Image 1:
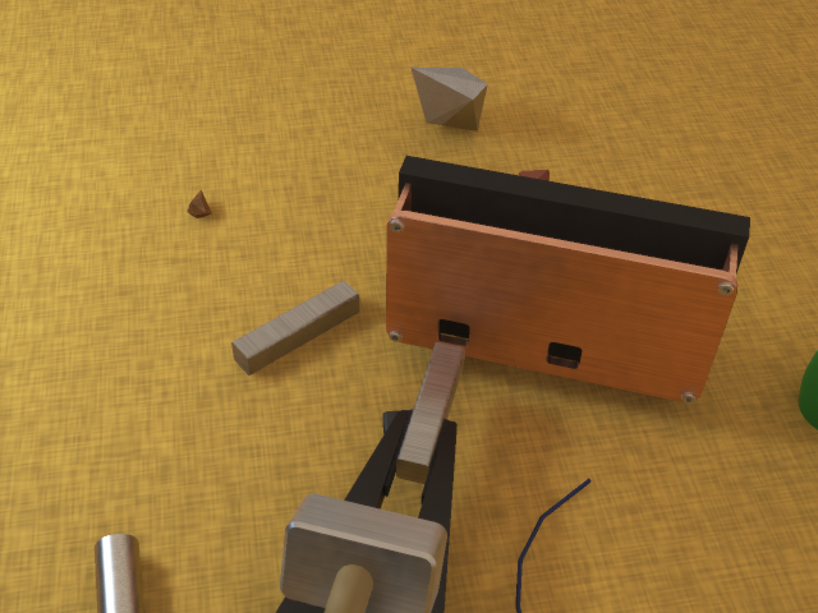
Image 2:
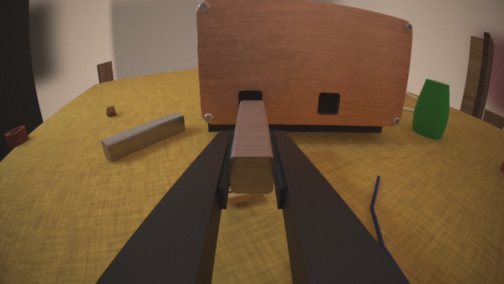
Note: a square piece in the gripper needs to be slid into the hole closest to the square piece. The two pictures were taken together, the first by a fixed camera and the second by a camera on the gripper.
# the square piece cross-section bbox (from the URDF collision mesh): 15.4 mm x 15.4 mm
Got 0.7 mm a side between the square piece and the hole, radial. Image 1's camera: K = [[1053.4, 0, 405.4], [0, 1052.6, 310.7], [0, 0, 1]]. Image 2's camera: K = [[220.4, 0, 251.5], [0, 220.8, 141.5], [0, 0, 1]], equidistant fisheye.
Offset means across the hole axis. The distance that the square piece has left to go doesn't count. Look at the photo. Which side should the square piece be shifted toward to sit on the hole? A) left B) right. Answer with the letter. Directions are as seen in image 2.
A

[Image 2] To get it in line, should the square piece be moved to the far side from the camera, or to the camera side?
To the camera side, 3 mm.
